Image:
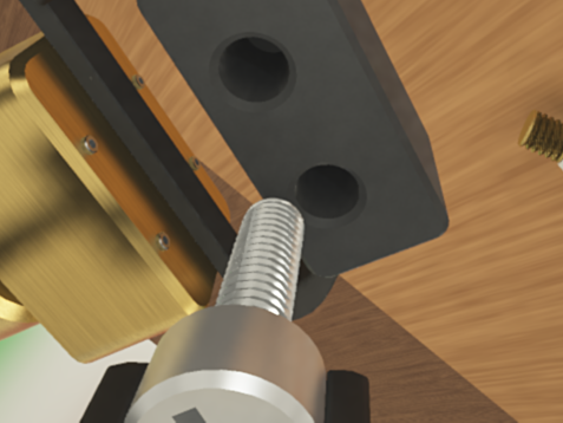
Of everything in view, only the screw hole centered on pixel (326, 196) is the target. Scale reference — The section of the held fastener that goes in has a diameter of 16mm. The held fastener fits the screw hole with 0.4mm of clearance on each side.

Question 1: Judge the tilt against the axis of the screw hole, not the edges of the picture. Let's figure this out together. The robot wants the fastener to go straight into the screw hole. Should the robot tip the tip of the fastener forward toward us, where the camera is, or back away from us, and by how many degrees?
Forward toward us, 7 degrees.
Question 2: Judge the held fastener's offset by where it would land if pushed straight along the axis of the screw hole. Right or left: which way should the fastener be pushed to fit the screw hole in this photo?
It should be pushed to the right.
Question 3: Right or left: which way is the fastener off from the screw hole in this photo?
It's off to the left.
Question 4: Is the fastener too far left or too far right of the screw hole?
left
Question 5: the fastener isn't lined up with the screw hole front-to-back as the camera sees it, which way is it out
back, away from the camera
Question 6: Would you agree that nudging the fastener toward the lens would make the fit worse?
No
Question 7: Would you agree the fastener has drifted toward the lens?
No
